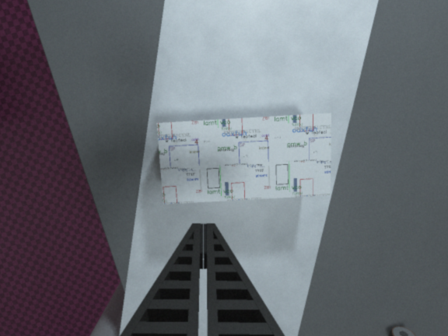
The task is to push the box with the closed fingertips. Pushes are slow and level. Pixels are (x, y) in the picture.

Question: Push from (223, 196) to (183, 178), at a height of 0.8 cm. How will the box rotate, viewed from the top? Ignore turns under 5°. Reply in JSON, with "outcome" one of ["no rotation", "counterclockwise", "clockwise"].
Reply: {"outcome": "clockwise"}
